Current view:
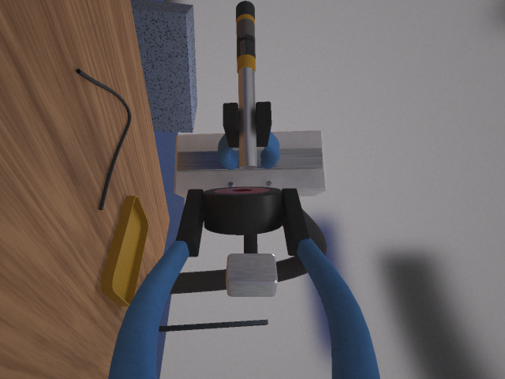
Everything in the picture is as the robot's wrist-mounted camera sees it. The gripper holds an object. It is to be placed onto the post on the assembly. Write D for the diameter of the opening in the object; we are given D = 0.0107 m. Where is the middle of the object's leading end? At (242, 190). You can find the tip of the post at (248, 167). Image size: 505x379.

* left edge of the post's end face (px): (239, 167)
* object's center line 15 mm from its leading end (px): (243, 217)
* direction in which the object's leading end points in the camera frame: [-0.02, -1.00, -0.10]
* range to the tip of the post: 13.2 cm
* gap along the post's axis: 13.1 mm
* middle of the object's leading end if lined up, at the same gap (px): (248, 190)
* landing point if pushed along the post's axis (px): (242, 166)
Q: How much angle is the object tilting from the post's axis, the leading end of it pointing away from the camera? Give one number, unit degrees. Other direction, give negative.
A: -11.8
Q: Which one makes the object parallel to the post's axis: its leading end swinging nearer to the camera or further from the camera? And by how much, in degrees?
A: further, 11.8 degrees
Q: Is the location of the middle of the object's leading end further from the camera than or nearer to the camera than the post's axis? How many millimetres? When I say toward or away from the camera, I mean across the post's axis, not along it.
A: Unclear from this view: probably between 10.0 mm nearer and 3.0 mm further. I'd look again from closer, or from another side.
